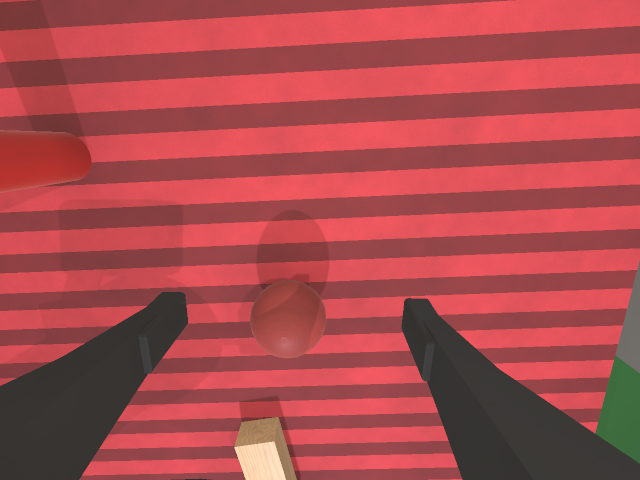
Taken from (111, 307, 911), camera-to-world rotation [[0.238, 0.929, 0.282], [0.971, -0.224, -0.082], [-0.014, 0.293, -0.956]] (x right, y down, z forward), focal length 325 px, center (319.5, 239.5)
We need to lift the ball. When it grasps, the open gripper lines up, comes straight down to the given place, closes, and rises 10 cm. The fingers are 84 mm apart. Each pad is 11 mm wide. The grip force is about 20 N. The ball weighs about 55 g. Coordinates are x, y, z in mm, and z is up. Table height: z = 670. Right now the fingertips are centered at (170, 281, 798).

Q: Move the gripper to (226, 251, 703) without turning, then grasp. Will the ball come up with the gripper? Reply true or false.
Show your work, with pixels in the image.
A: Open fingertips: (229, 319) and (344, 322)
Their height above the table: 33 mm
Way in: clear.
The fingers overlap it by 23 mm from their tips.
Width at the pads: 54 mm
Once gripped, the pads press on it about 10° from head-on.
Weight: about 55 g
Center of mass: (288, 317), 1 mm horizontally from the middle of where it's gripped
The pads can hold that.
Answer: true

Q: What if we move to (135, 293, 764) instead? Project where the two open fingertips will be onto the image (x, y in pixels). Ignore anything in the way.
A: (216, 199) and (400, 203)

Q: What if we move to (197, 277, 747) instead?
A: (233, 306) and (382, 310)

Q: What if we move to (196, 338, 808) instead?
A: (345, 350) and (573, 356)

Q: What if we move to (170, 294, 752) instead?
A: (247, 259) and (408, 263)

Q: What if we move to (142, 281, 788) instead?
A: (173, 233) and (384, 238)

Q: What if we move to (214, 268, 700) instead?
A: (247, 298) and (364, 301)

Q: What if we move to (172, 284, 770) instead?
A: (220, 282) and (397, 286)
